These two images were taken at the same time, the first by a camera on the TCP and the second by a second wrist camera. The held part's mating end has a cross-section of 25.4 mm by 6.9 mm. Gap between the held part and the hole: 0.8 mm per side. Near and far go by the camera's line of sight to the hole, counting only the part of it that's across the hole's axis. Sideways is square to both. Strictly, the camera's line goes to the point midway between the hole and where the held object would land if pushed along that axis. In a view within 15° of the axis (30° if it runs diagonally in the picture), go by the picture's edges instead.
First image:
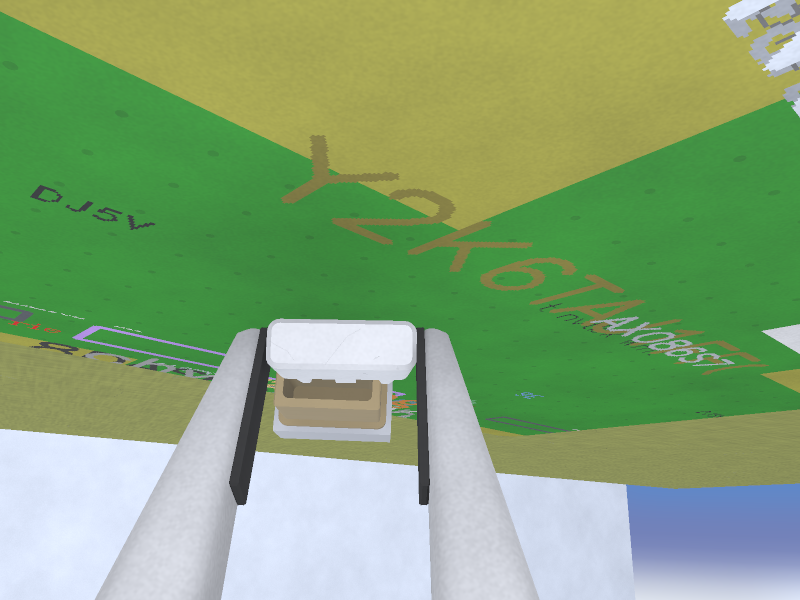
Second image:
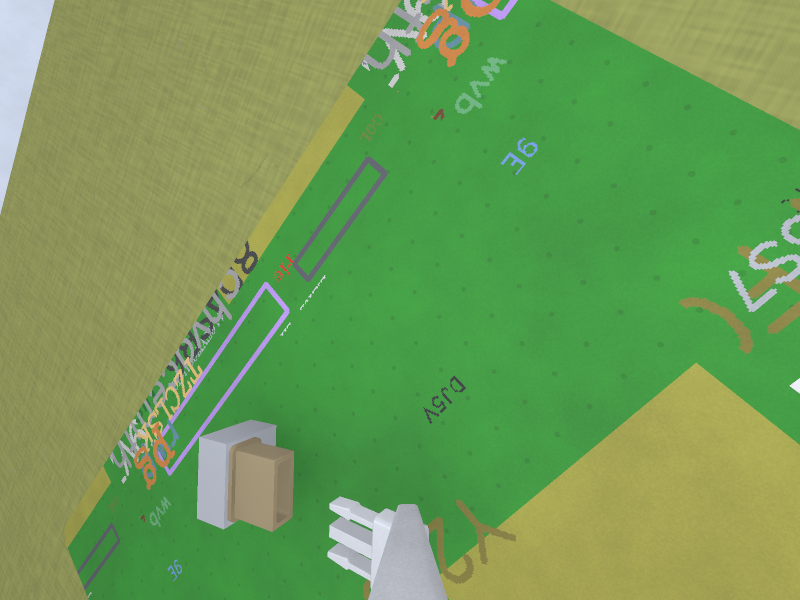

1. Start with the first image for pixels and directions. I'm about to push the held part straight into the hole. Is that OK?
Not yet. Tilt the held part's tail end 6.6° toward the top of the picture, pivoting on its tip. Shift the held part 7.1 mm left and 2.2 mm toward the top of the picture. Then push it straight in.
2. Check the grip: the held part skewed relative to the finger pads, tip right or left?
left
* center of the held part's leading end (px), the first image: (346, 369)
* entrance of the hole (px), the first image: (328, 385)
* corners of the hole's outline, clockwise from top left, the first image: (284, 370), (373, 373), (371, 401), (282, 397)
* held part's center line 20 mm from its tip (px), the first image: (344, 359)
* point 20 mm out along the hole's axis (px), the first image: (322, 370)
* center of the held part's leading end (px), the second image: (334, 526)
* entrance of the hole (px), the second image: (283, 490)
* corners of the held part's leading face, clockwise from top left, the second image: (329, 503), (340, 496), (338, 548), (327, 557)
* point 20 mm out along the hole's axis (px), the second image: (318, 501)
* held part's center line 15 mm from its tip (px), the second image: (362, 540)
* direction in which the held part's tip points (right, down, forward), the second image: [-0.84, -0.05, 0.54]
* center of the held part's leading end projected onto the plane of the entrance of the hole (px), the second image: (280, 507)
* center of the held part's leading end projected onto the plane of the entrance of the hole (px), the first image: (351, 392)
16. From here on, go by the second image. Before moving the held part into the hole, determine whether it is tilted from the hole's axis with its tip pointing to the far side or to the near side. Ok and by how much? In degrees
4.2° to the far side
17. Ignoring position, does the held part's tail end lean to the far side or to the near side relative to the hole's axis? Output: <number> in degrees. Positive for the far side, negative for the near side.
-4.2
